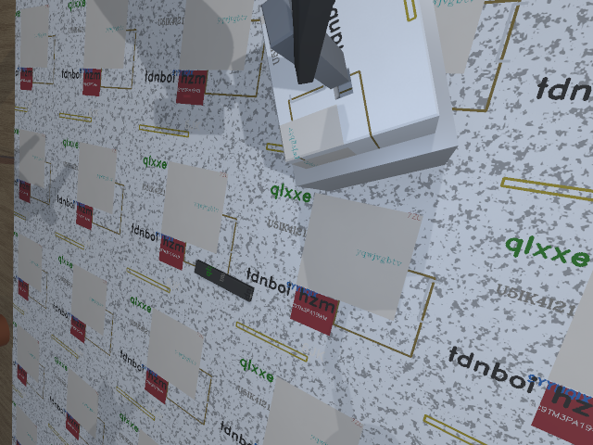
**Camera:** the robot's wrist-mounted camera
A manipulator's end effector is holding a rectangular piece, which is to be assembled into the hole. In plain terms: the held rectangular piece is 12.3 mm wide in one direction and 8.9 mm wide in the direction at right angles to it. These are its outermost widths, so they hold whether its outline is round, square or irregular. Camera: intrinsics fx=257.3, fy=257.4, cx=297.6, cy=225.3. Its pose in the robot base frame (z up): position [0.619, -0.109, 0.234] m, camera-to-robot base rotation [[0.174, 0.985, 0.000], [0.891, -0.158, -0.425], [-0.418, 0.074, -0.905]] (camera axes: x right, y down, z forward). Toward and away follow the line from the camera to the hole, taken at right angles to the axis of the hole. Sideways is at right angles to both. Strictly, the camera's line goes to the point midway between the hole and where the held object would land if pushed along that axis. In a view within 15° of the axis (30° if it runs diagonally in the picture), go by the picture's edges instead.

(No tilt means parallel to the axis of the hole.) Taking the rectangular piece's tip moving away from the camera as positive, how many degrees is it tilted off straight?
4°
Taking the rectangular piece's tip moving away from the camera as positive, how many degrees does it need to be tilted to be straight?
-4°
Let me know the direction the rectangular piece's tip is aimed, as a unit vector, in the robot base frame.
[-0.11, 0.10, -0.99]
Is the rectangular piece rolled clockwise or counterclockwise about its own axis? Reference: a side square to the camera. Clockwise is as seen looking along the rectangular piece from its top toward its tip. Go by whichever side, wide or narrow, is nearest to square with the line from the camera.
clockwise
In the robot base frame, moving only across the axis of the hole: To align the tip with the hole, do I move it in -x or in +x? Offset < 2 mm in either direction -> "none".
none
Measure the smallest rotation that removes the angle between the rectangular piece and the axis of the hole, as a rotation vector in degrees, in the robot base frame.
[-6, -6, 0]
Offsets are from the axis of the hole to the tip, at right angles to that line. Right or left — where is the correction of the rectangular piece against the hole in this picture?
Left
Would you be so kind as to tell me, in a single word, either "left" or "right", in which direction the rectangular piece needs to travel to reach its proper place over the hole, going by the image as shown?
left
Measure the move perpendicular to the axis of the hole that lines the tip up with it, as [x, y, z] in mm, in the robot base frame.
[0.0, -1.1, 0.0]
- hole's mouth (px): (341, 84)
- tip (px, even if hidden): (337, 71)
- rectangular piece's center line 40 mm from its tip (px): (293, 32)
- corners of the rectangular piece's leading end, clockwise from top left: (327, 63), (342, 54), (347, 80), (332, 87)
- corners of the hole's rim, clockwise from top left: (330, 75), (348, 67), (353, 93), (335, 100)
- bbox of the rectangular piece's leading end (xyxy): [327, 54, 347, 87]
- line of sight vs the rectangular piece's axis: 27 degrees
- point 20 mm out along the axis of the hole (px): (329, 64)
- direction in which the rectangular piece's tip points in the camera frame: [0.48, -0.19, 0.85]
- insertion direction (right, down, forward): [0.42, -0.07, 0.91]
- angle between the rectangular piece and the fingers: 31 degrees
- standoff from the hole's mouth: 12.0 mm
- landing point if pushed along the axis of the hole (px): (344, 83)
